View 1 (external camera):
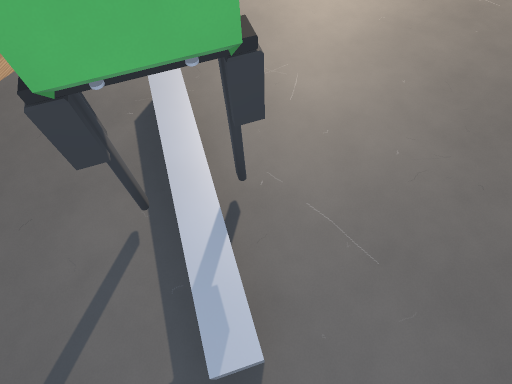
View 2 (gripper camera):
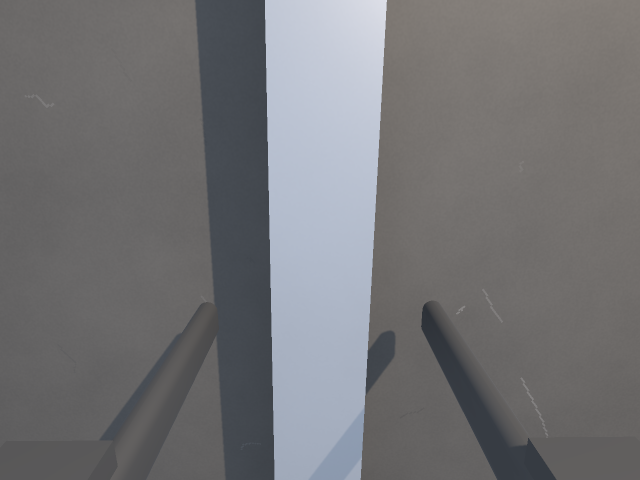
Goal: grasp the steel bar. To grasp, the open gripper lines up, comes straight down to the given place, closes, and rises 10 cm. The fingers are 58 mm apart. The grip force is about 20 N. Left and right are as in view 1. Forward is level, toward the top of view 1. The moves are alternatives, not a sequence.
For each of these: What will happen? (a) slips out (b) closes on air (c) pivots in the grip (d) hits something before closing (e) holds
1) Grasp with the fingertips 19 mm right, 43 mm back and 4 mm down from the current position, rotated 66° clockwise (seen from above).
d
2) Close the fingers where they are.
e
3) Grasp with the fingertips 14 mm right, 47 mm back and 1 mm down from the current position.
c
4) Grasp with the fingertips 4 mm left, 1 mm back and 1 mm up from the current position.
e
